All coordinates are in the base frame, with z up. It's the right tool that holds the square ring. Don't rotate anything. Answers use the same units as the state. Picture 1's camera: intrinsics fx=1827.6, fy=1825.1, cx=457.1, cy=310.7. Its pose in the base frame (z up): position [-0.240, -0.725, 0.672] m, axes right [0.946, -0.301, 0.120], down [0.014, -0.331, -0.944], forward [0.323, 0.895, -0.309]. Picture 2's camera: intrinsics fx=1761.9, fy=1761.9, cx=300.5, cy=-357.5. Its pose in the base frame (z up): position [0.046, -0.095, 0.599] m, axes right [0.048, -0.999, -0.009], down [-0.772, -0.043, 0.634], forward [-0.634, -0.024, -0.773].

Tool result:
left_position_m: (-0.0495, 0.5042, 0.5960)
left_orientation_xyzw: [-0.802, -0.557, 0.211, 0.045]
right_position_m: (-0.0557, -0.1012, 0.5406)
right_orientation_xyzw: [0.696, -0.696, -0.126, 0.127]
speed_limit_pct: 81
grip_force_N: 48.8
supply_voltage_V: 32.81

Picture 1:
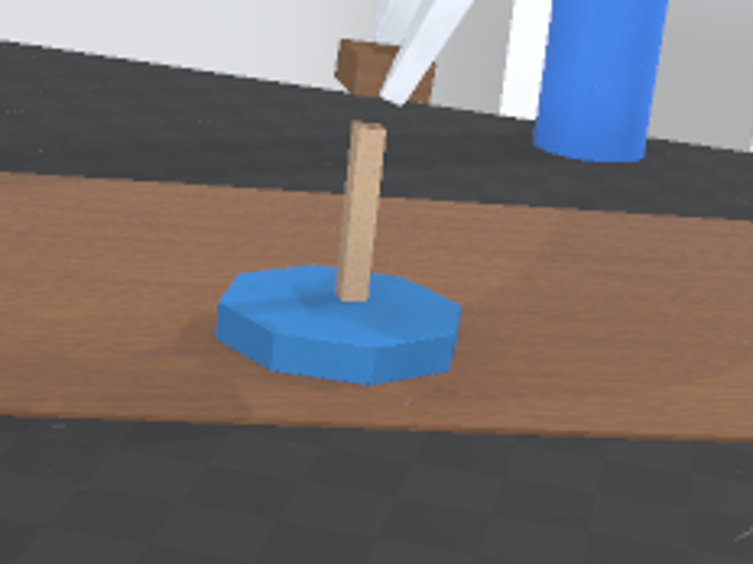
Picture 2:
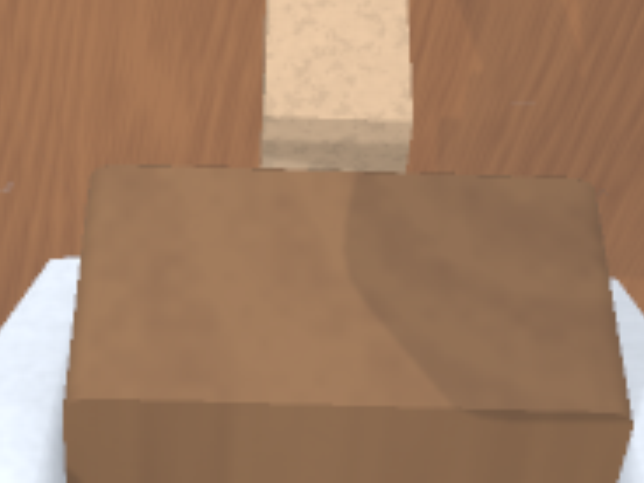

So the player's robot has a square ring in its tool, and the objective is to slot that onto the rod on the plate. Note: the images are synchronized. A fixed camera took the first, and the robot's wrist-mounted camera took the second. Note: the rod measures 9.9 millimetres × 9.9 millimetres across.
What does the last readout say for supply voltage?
32.81 V
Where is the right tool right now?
(-0.0557, -0.1012, 0.5406)
